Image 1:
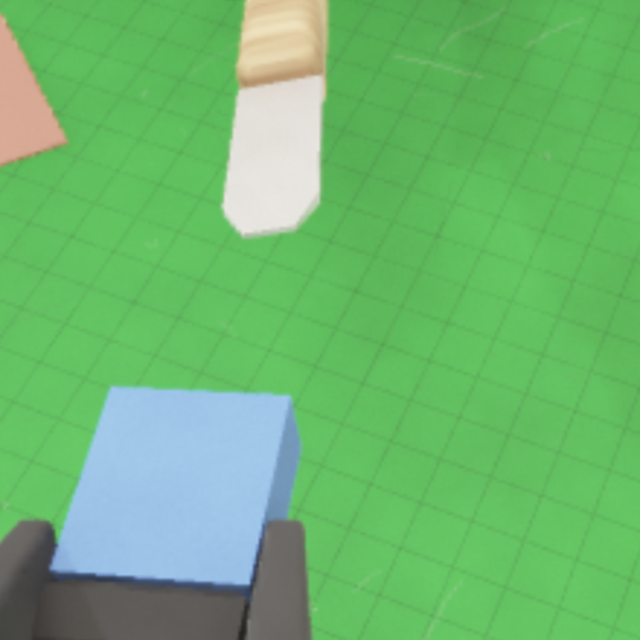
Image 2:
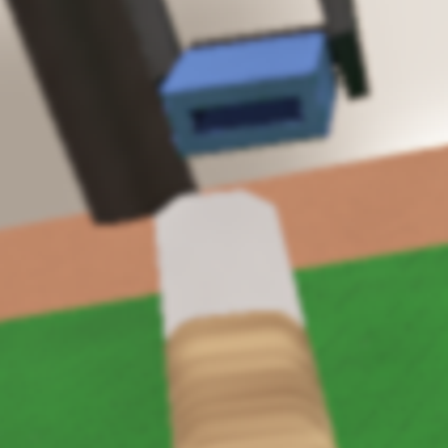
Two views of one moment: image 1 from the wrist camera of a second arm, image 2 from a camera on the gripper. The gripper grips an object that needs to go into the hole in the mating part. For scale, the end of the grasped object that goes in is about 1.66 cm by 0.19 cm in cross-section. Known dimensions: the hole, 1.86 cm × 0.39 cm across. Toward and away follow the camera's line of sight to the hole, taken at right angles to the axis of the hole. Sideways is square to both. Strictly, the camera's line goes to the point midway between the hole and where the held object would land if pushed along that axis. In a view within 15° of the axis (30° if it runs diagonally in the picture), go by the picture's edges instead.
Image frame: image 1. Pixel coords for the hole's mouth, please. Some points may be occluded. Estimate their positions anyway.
(209, 415)
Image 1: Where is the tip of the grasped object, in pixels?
(269, 232)
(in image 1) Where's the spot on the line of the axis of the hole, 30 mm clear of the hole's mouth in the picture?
(248, 269)
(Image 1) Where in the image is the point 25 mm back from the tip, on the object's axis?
(275, 152)
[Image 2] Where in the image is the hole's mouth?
(246, 115)
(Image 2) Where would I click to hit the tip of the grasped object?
(212, 196)
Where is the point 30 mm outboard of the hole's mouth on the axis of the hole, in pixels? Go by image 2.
(227, 166)
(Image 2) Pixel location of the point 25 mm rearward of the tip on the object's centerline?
(225, 270)
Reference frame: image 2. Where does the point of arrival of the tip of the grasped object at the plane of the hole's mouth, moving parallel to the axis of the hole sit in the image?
(241, 125)
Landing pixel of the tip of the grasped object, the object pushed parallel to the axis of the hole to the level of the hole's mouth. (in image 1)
(220, 422)
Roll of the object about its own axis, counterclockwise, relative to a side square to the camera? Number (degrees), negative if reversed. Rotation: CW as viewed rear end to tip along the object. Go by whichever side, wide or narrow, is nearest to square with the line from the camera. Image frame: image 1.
-19
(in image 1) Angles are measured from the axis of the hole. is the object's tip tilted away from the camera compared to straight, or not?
no
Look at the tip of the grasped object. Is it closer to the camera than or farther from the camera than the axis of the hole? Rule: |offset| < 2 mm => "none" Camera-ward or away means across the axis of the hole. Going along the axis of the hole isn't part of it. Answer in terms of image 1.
none
